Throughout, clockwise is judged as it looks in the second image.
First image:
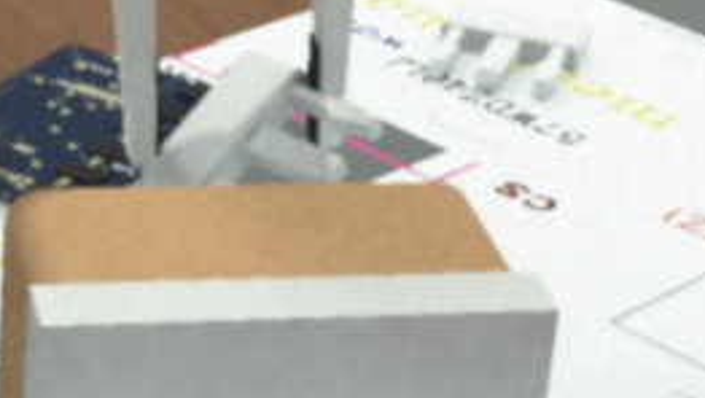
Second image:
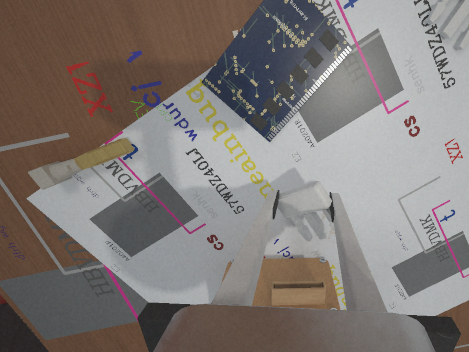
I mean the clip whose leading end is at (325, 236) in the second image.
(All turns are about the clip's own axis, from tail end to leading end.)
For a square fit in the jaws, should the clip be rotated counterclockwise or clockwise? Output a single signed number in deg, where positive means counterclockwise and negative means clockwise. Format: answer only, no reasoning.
29
